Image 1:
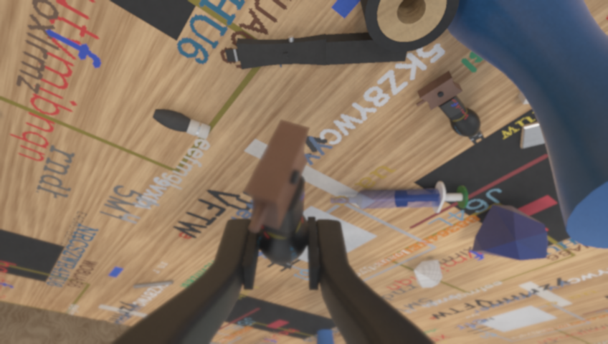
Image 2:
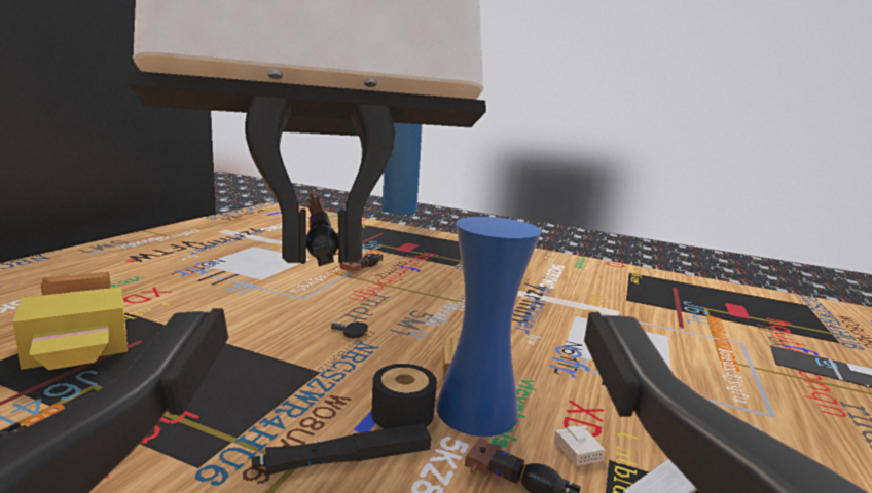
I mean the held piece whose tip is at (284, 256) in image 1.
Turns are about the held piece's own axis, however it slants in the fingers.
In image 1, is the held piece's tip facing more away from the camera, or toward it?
away
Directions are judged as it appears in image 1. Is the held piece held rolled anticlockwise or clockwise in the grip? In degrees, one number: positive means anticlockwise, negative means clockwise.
-19
